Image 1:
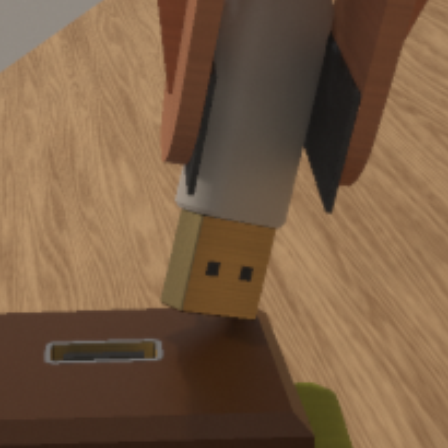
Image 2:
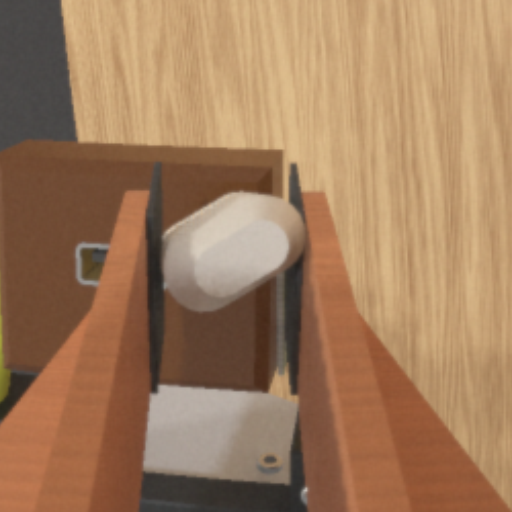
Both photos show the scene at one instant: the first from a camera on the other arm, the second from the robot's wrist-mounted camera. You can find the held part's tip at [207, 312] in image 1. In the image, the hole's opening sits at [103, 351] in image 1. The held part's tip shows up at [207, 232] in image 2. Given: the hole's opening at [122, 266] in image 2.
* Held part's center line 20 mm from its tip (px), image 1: [244, 153]
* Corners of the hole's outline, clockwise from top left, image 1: [51, 344], [155, 341], [158, 358], [49, 361]
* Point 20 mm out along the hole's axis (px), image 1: [97, 188]
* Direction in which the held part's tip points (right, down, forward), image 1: [-0.22, 0.97, 0.04]
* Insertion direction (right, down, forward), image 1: [0.04, 0.97, 0.24]
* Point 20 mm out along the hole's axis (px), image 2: [80, 309]
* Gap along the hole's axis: 2.0 mm
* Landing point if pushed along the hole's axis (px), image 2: [210, 229]
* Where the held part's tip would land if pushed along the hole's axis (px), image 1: [207, 327]

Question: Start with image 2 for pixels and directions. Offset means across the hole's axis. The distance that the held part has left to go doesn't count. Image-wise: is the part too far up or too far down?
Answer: Too far up

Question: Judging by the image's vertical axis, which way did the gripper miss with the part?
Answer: Up

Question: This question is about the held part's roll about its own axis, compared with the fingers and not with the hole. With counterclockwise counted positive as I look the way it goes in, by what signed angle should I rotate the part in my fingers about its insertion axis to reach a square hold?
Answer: -31°

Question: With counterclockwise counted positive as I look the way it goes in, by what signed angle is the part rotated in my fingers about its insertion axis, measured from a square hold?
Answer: 31°

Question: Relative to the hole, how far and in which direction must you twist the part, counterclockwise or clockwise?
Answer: Twist it 31° clockwise.

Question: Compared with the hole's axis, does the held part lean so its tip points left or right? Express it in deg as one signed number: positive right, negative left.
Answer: -15

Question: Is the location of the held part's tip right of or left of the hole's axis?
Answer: Right

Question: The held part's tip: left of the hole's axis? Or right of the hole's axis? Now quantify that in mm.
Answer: 13.0 mm right

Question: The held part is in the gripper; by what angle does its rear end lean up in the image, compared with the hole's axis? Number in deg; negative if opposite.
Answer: 11

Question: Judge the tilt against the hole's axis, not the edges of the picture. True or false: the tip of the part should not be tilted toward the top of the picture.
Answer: False

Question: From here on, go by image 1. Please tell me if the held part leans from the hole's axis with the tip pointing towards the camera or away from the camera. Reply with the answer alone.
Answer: Towards

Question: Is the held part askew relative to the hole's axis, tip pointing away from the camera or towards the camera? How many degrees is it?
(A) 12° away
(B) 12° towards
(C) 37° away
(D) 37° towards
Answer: B

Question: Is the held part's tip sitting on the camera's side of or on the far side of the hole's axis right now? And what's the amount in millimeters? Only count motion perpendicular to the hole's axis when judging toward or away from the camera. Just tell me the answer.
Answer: 6.9 mm to the far side
